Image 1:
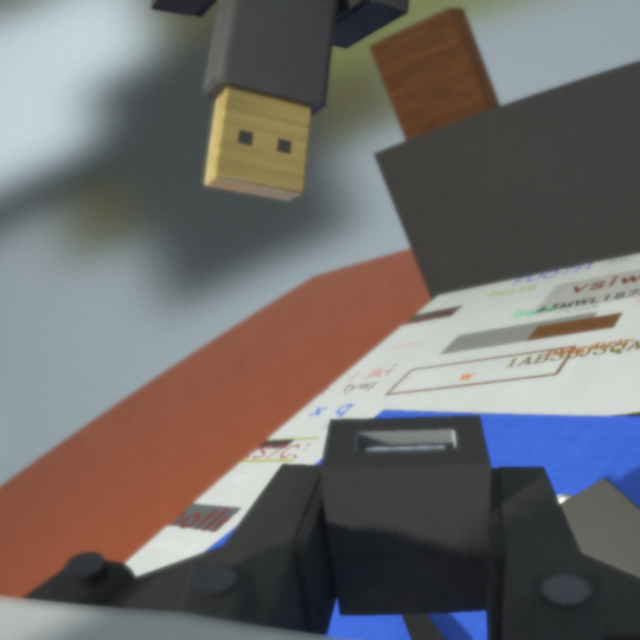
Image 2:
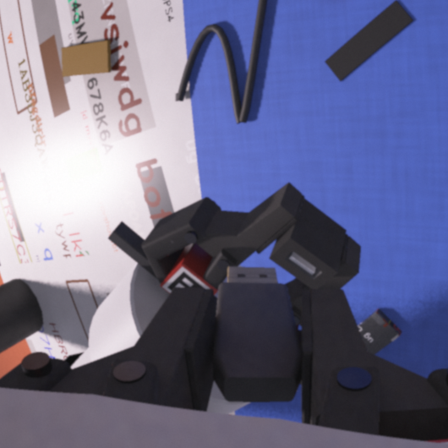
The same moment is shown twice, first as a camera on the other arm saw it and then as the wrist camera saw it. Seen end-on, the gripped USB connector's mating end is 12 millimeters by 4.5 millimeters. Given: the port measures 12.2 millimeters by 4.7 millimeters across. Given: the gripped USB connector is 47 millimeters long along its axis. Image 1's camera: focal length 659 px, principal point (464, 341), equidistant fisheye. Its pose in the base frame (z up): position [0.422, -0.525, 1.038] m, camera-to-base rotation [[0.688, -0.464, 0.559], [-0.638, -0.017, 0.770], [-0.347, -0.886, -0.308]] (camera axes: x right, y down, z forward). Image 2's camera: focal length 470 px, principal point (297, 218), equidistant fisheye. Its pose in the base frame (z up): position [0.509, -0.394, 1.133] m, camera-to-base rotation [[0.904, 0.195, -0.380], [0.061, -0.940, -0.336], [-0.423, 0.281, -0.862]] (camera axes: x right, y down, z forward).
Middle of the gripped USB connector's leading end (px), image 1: (253, 189)
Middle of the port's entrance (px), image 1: (405, 440)
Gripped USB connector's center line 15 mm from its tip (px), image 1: (266, 81)
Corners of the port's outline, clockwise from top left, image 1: (356, 432), (453, 429), (456, 448), (353, 451)
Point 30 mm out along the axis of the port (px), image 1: (398, 190)
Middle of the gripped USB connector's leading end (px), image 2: (251, 274)
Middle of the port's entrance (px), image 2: (303, 265)
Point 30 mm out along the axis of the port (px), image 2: (282, 334)
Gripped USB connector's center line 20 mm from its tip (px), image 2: (253, 312)
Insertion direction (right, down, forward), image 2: [0.20, -0.56, 0.80]
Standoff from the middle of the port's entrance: 29 mm
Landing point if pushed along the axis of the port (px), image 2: (278, 211)
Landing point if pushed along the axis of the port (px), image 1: (273, 401)

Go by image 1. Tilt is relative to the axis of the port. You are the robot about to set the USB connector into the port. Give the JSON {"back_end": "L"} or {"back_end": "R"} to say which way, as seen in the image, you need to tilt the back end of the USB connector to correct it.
{"back_end": "L"}

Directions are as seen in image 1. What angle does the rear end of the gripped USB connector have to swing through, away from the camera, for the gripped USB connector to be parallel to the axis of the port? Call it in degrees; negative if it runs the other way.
-25

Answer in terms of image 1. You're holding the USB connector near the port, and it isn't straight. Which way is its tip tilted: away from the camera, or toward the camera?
toward

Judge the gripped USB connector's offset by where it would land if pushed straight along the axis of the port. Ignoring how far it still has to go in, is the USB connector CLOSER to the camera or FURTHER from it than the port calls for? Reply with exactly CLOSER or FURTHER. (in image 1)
FURTHER

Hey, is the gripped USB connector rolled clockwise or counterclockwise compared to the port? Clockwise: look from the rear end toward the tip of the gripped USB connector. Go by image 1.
Counterclockwise

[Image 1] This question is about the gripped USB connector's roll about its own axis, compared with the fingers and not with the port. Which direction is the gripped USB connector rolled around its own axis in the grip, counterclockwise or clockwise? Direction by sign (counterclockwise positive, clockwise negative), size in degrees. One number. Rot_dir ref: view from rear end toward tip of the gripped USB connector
-3

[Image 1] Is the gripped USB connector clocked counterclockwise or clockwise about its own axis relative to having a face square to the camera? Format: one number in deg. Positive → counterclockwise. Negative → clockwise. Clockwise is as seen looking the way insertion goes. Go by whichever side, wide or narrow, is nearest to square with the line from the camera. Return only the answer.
20
